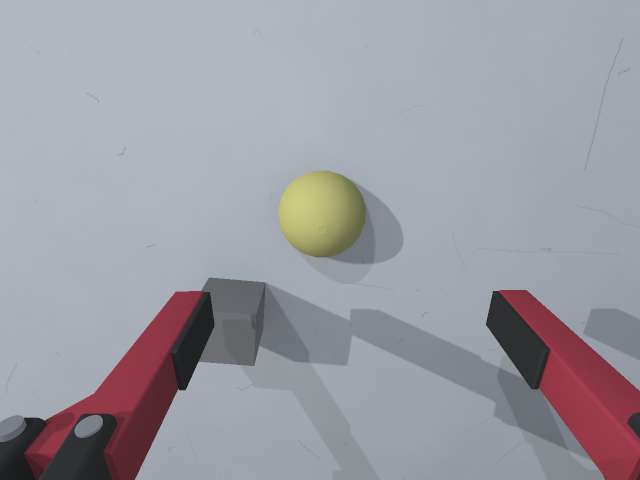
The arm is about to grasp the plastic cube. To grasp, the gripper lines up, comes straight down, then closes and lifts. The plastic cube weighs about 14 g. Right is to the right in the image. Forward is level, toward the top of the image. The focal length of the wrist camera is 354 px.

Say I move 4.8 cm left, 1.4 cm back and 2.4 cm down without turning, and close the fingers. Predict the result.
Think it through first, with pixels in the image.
Open fingertips: (116, 304) and (341, 304)
Their height above the table: 1.5 cm
Way in: clear.
The fingers overlap it by 1.0 cm from their tips.
Width at the pads: 2.5 cm
Once gripped, the pads press on it head-on.
Weight: about 14 g
Center of mass: (230, 319), 0.9 cm horizontally from the middle of where it's gripped
The pads can hold that.
Answer: It's held firmly, and lifts cleanly.

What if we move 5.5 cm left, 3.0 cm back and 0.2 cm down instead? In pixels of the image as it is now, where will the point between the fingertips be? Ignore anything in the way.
(201, 372)

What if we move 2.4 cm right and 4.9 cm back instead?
(407, 414)
